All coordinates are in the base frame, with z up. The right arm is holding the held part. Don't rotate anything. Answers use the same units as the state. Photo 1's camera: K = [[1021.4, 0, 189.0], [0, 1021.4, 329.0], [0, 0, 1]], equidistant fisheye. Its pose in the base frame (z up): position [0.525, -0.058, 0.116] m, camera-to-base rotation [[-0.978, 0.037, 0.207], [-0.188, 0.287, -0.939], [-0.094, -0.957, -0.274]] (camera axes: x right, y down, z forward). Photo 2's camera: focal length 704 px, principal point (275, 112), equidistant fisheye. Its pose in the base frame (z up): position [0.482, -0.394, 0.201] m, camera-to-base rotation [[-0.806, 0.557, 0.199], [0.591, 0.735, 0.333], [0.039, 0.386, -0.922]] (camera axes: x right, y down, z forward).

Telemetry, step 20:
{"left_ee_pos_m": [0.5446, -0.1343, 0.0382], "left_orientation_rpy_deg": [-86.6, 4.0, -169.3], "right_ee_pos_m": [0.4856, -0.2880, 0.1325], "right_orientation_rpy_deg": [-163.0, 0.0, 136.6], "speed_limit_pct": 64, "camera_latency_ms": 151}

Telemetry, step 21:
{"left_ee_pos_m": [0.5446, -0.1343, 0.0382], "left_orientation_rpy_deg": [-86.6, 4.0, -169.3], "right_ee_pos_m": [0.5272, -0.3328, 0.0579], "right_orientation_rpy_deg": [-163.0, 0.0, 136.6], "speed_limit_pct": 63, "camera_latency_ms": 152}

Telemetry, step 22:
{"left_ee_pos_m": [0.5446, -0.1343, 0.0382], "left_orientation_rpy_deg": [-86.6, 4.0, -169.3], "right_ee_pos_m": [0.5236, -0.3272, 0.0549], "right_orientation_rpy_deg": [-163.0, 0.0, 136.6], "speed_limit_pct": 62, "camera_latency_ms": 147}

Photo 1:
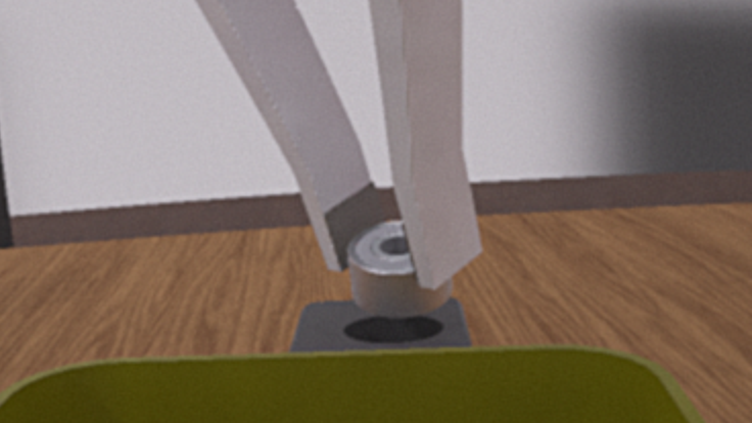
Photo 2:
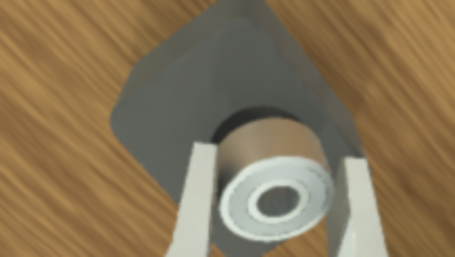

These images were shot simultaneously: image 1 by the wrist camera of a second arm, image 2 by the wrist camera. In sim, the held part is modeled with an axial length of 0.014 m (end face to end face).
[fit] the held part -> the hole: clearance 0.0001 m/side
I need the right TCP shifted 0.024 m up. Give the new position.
[0.5236, -0.3272, 0.0789]

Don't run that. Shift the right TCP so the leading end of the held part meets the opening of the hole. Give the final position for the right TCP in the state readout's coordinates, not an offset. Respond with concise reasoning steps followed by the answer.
Now at [0.5236, -0.3272, 0.0549]
Move by [0.0028, 0.0019, -0.0104]
x: 0.5236 + 0.0028 = 0.5264
y: -0.3272 + 0.0019 = -0.3253
z: 0.0549 - 0.0104 = 0.0445
Final answer: [0.5264, -0.3253, 0.0445]
